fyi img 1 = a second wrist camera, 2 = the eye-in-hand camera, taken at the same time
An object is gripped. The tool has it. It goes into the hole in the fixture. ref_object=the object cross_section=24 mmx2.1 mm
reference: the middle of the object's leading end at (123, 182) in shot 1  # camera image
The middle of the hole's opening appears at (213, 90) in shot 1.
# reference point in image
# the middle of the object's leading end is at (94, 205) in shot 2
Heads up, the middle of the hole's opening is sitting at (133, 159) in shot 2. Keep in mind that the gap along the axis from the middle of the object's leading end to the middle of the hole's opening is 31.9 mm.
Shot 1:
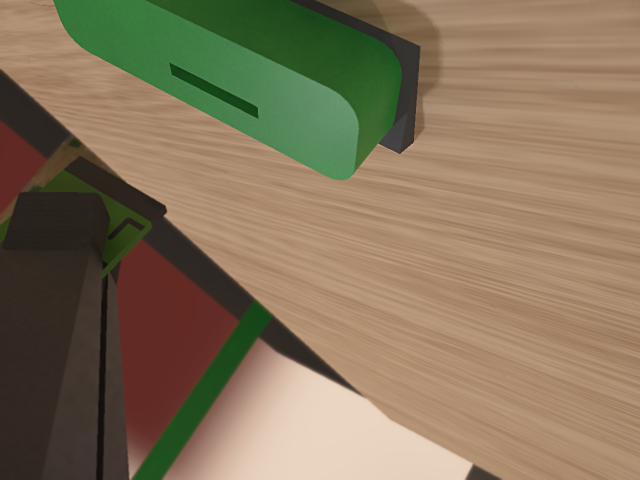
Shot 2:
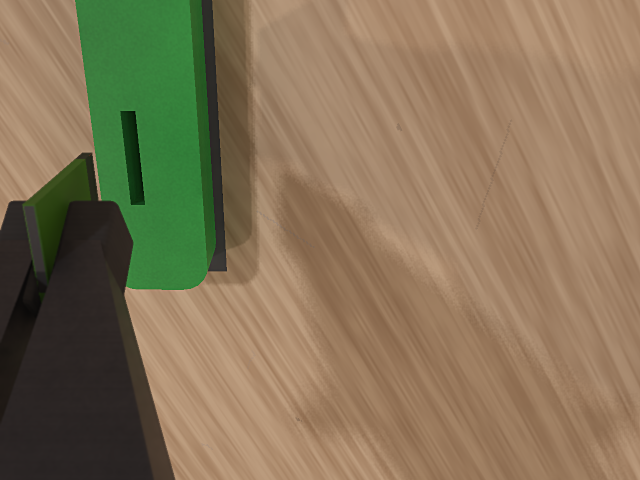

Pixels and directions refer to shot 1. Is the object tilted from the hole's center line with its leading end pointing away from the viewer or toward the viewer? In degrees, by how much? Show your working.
If it were straight, the object would be seen about 69° from end-on
It's seen about 69° from end-on
Its back end leans 69 - 69 = 0°
=> 0°
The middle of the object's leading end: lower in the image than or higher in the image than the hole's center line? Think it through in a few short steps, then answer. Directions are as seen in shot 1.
Leading end at (123, 182), hole at (213, 90)
Gap along the axis ≈ 31.9 mm
Pushed straight in, it lands at (216, 93)
Its miss has a component of 4.8 px toward the bottom of the picture
Scale that way ≈ 4.44 px/mm
Offset = 4.8 / 4.44 = 1.1 mm
=> lower
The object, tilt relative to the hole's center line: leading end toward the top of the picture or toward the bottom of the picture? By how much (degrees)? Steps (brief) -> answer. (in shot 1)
Leading end at (123, 182)
10 mm back along its center line: (89, 214)
If it were straight, that would be at (89, 214)
The difference has a component of 0.0 px toward the bottom of the picture
At about 5.09 px/mm, that's 0.0 / 5.09 = 0.0 mm
Its back end leans asin(0.0 / 10) = 0° that way
=> 0°
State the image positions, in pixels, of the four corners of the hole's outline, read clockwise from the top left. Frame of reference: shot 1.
(169, 62), (257, 106), (258, 119), (171, 74)
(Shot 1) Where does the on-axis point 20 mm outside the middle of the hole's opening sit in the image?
(156, 143)
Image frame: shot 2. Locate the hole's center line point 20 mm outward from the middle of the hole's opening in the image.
(111, 183)
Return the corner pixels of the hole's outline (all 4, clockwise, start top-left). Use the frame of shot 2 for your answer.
(120, 110), (135, 110), (145, 205), (130, 205)
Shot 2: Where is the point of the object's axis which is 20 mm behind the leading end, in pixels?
(63, 241)
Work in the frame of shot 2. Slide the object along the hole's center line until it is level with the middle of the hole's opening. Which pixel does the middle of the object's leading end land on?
(131, 162)
